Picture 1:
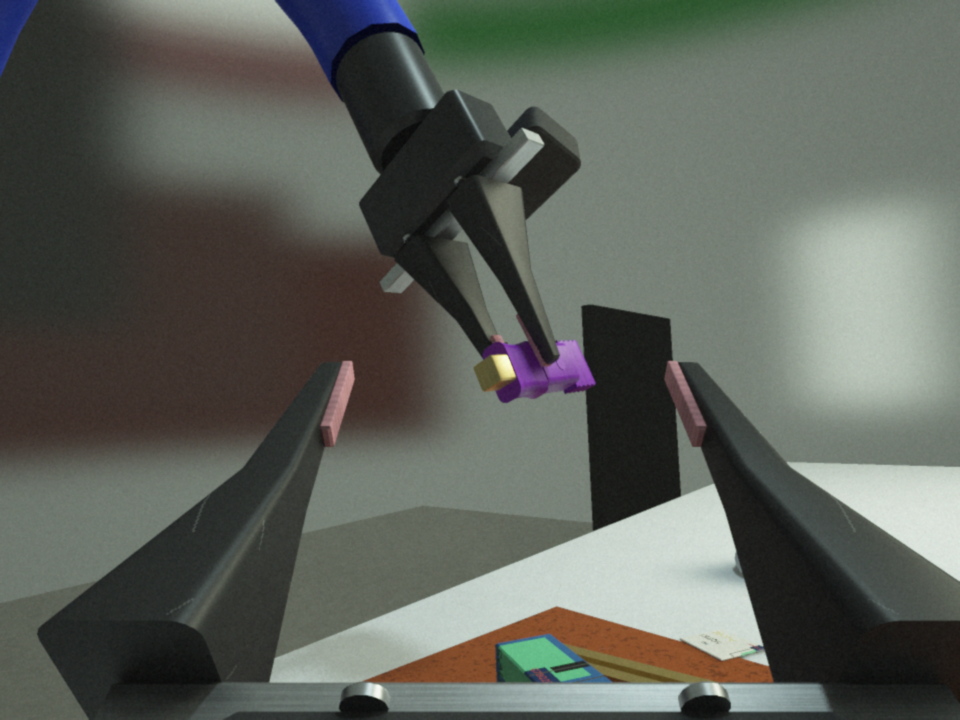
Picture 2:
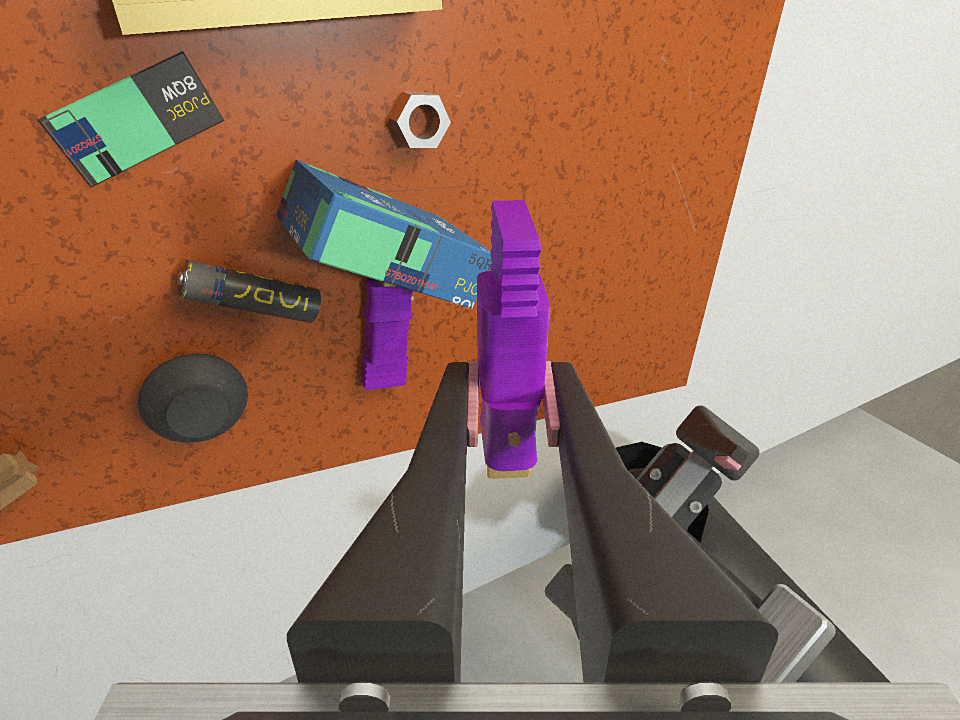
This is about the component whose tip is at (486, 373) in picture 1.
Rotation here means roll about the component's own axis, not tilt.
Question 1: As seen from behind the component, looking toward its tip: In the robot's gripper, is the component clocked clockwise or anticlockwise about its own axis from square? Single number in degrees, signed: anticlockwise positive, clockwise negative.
+5
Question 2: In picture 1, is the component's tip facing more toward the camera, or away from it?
Toward
